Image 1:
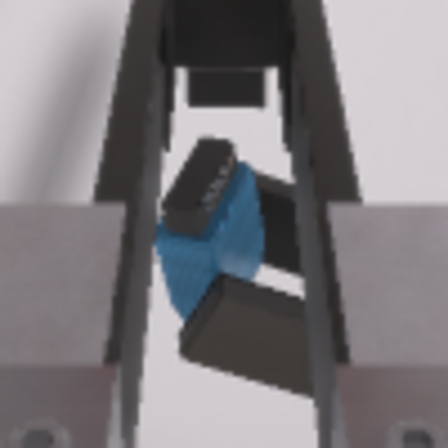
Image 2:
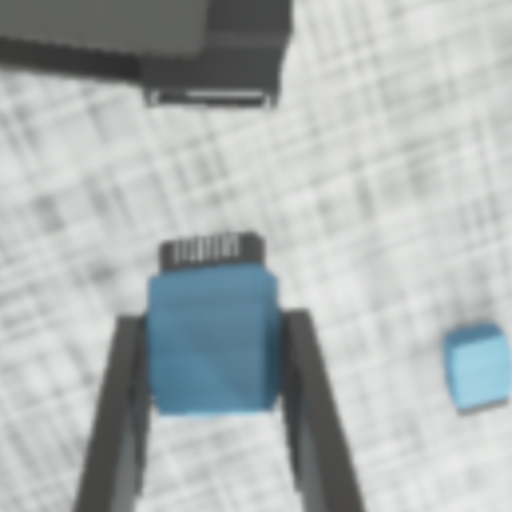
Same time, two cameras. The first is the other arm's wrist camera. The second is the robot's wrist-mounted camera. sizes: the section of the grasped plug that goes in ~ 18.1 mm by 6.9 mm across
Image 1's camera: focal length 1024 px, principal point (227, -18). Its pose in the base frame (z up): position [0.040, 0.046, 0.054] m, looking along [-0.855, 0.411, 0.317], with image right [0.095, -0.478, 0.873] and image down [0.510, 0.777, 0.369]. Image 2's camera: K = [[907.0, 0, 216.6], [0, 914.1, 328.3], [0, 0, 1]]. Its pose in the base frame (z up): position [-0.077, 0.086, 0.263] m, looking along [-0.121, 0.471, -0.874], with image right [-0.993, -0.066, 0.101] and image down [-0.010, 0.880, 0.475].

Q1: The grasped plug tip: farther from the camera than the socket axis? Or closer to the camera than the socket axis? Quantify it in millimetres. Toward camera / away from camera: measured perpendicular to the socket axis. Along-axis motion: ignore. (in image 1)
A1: farther, 0.4 mm
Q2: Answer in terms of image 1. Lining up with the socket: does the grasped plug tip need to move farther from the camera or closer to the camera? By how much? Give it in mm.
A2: closer, 0.4 mm
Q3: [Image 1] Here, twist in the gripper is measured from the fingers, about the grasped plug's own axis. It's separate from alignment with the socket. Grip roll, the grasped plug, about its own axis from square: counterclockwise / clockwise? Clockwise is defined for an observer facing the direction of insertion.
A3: counterclockwise
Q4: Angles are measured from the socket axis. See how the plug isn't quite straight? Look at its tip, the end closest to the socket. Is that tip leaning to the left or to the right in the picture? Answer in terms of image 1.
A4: Left
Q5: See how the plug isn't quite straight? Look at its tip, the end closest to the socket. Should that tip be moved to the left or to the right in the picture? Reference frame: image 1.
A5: Right
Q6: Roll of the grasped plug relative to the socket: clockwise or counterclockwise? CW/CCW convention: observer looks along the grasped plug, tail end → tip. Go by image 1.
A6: counterclockwise
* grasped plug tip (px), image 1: (198, 171)
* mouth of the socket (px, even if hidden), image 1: (228, 65)
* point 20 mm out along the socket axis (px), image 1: (228, 160)
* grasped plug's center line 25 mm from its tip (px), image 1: (219, 270)
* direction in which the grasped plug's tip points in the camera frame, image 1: [-0.14, -0.83, -0.54]
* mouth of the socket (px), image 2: (211, 100)
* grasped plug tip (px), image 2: (211, 239)
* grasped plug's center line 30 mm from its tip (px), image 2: (216, 414)
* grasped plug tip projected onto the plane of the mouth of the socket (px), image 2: (212, 108)
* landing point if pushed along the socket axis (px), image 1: (195, 64)
